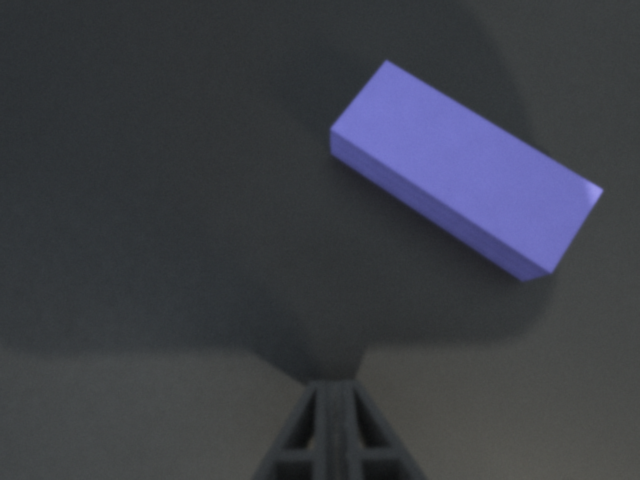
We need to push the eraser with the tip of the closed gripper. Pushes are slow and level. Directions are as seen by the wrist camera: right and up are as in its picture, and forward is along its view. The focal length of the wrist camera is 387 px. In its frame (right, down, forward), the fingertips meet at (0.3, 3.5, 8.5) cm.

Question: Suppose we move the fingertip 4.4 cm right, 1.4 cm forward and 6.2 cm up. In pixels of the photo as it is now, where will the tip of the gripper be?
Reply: (503, 135)

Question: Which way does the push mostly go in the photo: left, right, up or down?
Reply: up

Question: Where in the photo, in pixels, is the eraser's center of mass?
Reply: (453, 169)

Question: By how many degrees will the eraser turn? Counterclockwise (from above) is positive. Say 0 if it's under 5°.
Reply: 49
